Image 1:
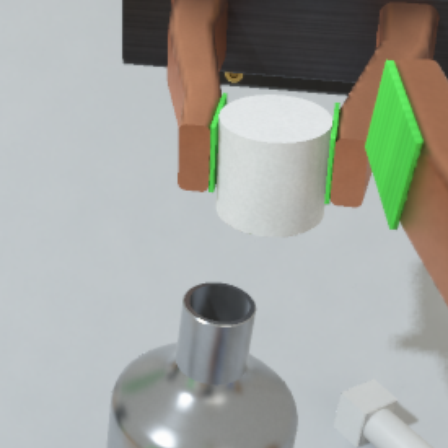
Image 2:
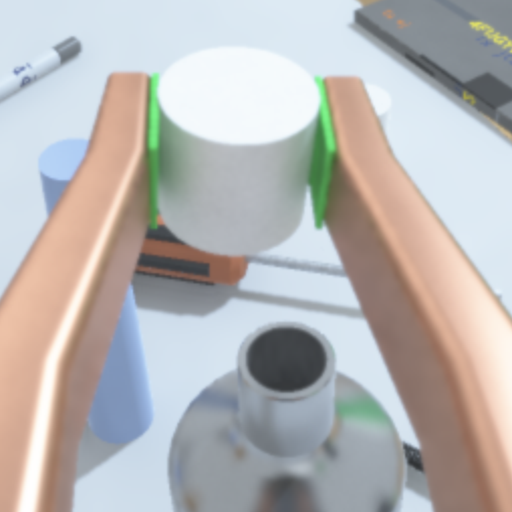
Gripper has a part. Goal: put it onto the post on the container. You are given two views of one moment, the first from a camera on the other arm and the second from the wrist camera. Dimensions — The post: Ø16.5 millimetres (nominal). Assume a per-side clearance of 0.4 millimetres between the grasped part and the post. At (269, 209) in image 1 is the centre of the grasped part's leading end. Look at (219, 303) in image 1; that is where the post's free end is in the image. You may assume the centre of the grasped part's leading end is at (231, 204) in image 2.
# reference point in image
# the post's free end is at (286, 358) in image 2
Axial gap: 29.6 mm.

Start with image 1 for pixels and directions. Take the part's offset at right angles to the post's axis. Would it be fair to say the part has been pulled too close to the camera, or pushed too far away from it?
pulled

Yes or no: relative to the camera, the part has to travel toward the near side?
No

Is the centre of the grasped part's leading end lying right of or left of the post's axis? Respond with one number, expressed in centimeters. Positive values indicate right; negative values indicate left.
0.74

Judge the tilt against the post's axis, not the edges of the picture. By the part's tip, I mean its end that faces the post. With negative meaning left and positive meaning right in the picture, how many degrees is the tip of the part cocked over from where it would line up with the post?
5°

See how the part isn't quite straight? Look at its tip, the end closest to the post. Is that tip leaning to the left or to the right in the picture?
Right
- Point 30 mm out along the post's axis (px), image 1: (236, 186)
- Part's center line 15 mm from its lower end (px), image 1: (274, 143)
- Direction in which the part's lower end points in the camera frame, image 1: [-0.01, 0.88, 0.48]
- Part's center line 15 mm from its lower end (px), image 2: (236, 125)
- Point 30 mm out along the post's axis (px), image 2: (286, 229)
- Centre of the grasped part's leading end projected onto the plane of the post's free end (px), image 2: (238, 331)
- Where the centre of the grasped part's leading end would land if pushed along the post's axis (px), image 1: (250, 326)
